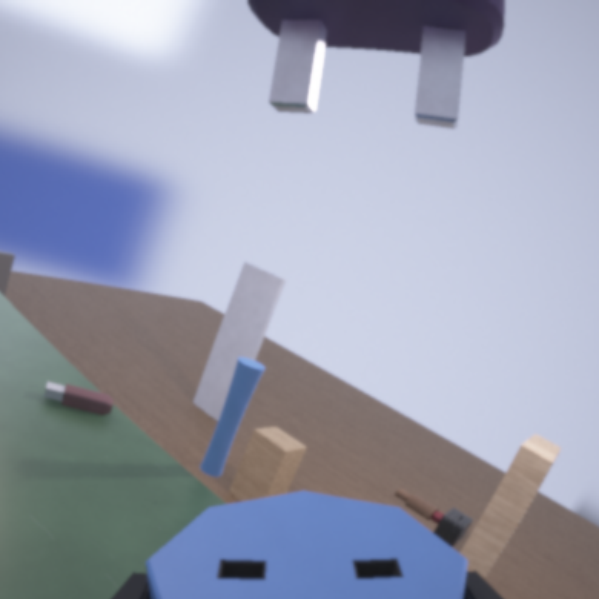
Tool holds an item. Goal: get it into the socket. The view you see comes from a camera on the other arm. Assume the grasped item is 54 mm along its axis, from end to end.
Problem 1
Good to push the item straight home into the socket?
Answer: No. Swing the item's rear end 7.3° to the left and 2.2° nearer to the camera, pivoting on its leading end. Roll it 17.5° anticlockwise, as seen from its rear end. Shift the item 0.6 cm to the left and 0.8 cm nearer to the camera. Then guide it straight in.

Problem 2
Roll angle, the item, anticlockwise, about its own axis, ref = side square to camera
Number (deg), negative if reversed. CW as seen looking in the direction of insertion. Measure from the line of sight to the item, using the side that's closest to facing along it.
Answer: -10.9

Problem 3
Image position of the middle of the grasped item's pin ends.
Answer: [362, 114]

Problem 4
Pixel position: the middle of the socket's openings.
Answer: [310, 570]

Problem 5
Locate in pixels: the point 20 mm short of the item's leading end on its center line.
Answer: [376, 2]

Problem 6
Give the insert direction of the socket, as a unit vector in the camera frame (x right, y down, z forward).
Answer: [-0.01, 0.97, 0.24]

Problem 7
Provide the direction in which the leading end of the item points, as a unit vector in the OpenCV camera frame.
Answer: [-0.14, 0.97, 0.21]

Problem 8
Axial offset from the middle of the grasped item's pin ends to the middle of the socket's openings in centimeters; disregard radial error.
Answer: 7.0 cm

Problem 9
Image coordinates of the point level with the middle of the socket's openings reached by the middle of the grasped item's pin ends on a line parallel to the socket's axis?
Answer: [345, 544]
